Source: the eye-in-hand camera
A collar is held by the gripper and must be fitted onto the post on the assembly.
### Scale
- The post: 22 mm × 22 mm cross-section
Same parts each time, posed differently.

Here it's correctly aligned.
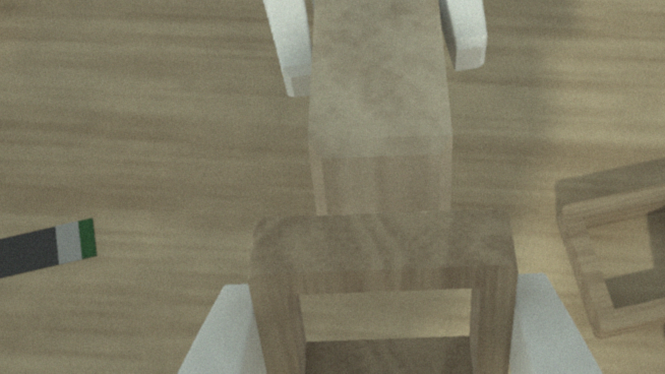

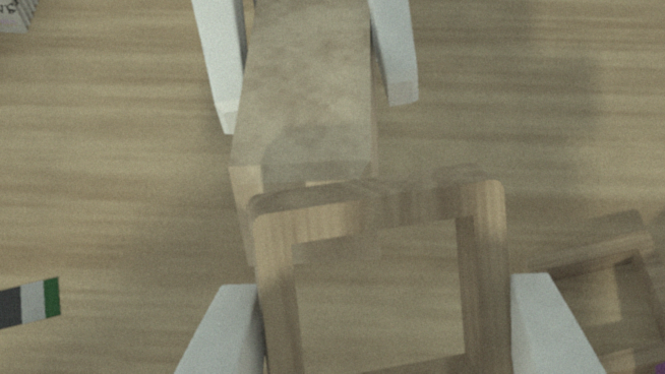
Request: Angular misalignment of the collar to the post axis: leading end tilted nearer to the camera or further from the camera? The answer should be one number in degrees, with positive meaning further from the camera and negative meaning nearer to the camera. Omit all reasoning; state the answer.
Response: +26
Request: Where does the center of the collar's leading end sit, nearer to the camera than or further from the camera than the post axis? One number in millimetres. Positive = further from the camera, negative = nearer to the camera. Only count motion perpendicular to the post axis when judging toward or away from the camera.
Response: -2
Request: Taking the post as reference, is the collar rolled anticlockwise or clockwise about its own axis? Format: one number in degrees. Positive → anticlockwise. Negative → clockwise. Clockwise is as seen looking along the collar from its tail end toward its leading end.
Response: -1
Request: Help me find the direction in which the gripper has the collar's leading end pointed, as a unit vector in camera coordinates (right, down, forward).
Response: [-0.22, -0.19, 0.96]

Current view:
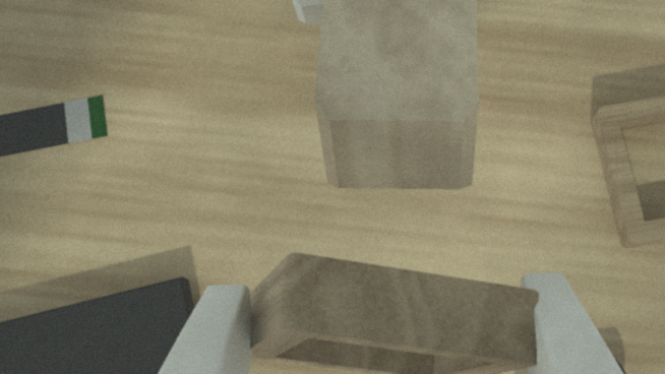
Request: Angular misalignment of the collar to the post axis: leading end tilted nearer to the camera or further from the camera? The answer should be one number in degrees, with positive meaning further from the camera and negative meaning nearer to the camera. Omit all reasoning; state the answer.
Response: -14
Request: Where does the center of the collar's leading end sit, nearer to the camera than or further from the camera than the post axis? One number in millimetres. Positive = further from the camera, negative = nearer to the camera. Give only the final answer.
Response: +13
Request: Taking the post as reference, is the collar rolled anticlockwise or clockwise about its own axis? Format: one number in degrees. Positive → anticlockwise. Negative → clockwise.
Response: -19
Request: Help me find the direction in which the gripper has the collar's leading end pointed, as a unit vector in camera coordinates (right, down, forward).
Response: [0.09, -0.92, 0.37]

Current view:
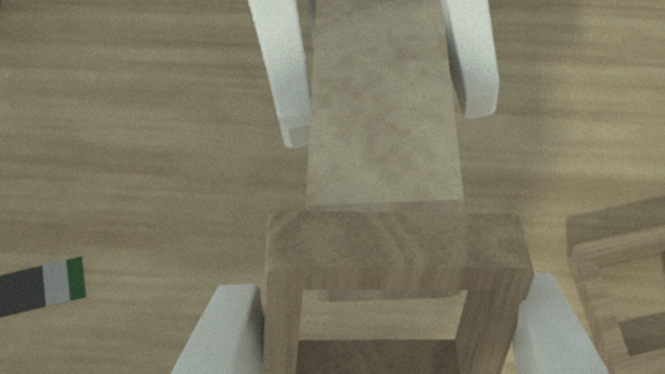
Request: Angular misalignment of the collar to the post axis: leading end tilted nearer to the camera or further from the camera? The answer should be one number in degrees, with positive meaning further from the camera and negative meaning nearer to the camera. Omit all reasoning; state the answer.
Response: 0
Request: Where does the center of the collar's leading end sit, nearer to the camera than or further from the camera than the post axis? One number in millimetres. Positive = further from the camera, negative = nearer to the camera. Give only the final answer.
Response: +2
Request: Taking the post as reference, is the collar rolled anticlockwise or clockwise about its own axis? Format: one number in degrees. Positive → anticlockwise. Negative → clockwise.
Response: -8
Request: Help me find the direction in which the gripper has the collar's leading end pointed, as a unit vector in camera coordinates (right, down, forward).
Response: [-0.08, -0.67, 0.74]

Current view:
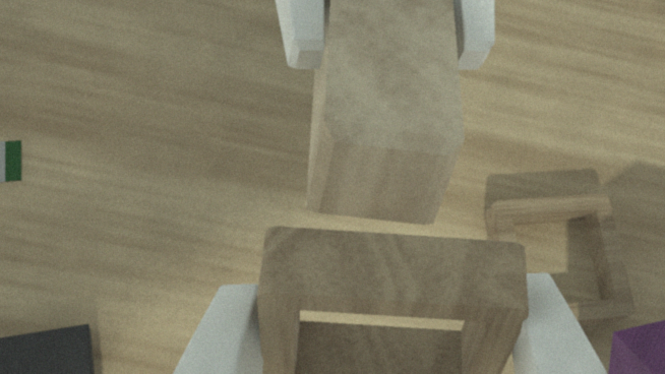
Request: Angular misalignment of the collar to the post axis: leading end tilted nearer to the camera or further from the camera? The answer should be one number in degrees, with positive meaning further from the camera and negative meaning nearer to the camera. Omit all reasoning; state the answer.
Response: -8
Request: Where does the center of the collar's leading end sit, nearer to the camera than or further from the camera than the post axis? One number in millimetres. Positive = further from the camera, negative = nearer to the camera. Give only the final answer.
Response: -2
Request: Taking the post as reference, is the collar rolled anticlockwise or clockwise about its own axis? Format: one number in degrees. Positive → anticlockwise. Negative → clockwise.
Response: +6
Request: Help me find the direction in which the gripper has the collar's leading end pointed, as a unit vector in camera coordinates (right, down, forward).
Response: [0.03, -0.80, 0.60]

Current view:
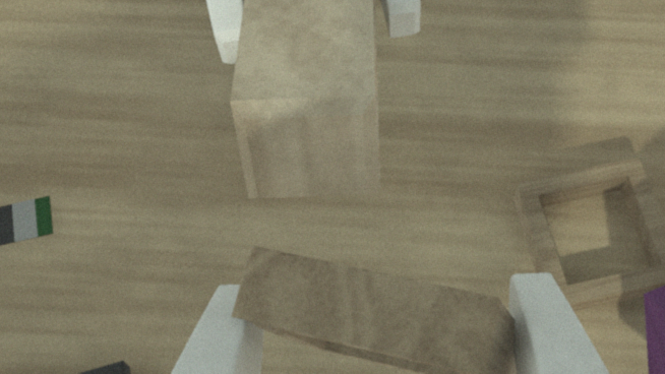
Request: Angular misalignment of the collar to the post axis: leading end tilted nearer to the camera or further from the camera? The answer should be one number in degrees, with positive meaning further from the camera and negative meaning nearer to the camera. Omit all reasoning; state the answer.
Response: -30
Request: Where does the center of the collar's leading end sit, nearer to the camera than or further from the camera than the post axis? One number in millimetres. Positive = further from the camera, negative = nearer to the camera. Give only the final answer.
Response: +4
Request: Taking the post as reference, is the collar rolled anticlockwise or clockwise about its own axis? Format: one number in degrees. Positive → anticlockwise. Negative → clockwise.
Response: +8
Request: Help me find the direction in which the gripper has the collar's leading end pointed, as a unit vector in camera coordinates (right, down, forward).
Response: [0.23, -0.92, 0.30]

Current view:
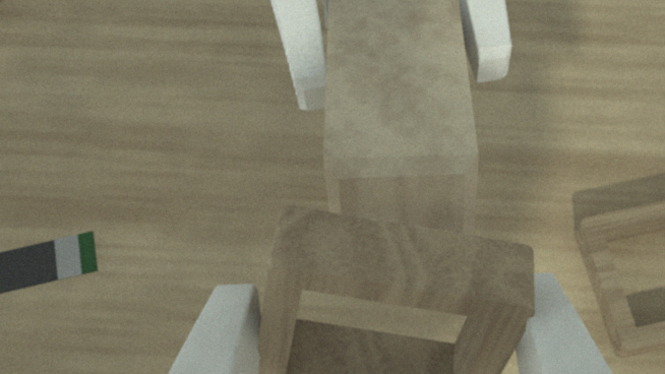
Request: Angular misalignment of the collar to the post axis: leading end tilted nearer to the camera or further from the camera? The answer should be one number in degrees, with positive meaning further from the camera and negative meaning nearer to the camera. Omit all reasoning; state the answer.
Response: -5
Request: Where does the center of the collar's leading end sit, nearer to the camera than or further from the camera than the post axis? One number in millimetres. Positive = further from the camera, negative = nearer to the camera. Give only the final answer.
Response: +5
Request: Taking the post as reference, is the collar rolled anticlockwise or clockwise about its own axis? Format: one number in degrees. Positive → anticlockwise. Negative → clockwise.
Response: -11
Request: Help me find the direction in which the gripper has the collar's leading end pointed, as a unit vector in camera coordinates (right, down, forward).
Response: [0.08, -0.74, 0.67]

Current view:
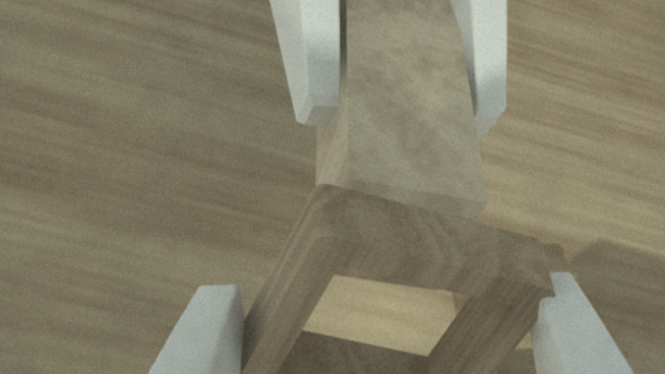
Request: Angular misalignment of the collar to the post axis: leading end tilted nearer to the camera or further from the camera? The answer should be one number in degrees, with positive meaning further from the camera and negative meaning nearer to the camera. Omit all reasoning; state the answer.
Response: +2
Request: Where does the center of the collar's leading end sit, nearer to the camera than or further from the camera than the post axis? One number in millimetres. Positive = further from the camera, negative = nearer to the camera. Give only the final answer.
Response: -4
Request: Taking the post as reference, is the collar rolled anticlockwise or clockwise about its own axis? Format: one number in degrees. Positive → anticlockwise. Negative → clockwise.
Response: -7
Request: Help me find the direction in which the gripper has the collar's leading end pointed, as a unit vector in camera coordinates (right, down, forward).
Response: [-0.07, -0.63, 0.78]
